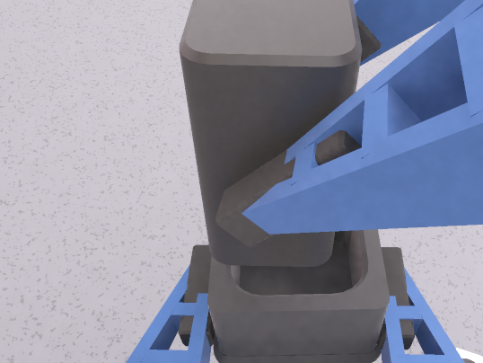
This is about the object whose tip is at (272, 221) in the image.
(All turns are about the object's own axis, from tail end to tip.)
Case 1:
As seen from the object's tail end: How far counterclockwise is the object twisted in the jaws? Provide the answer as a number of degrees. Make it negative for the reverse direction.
8

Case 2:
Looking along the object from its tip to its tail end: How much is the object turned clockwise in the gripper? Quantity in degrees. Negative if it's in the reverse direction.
8

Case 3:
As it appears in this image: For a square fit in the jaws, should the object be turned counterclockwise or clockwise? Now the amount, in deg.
8° clockwise
